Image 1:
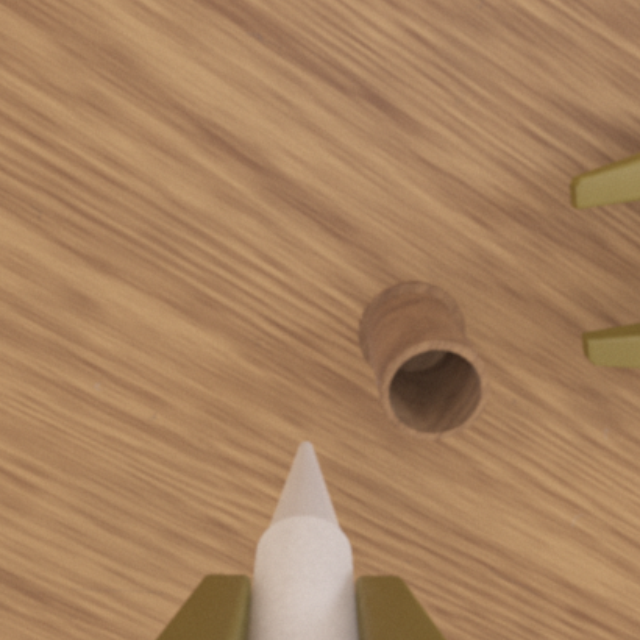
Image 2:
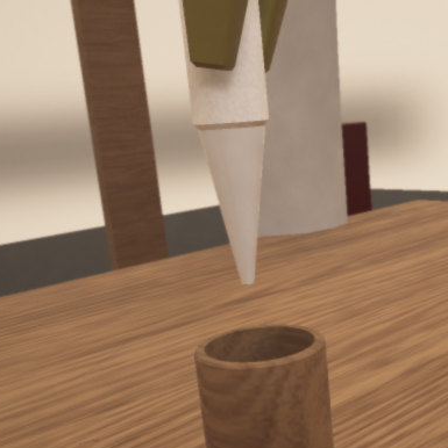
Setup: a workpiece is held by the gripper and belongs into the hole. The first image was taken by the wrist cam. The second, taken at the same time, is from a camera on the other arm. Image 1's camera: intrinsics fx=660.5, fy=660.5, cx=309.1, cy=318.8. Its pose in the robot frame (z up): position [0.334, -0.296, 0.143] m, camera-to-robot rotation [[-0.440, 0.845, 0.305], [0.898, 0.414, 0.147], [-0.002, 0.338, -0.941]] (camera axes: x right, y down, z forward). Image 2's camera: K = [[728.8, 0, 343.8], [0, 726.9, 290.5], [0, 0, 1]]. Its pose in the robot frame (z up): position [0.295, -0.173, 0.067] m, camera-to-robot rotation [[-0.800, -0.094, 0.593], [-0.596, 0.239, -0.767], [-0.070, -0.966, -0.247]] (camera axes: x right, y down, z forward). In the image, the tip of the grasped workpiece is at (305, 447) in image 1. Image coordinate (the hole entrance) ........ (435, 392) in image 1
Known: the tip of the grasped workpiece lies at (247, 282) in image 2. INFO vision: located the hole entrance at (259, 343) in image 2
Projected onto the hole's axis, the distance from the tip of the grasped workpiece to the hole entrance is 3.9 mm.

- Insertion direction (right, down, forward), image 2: [0.07, 0.97, 0.25]
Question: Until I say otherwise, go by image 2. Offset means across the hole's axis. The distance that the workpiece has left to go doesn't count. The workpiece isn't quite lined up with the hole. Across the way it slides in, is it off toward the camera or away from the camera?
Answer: away
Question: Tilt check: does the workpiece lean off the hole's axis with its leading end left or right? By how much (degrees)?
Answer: 0 deg
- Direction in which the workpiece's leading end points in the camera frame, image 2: [0.07, 0.97, 0.25]
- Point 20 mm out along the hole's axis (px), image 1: (457, 448)
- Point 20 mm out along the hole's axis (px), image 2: (246, 217)
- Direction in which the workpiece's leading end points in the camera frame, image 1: [0.00, -0.34, 0.94]
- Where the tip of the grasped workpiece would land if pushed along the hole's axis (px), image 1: (306, 436)
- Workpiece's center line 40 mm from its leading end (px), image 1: (303, 609)
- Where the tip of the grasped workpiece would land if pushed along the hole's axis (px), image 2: (250, 302)
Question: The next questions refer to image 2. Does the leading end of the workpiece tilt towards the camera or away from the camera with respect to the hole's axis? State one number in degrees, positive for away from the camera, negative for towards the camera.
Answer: 0
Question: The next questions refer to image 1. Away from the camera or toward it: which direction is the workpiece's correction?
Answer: Toward the camera.
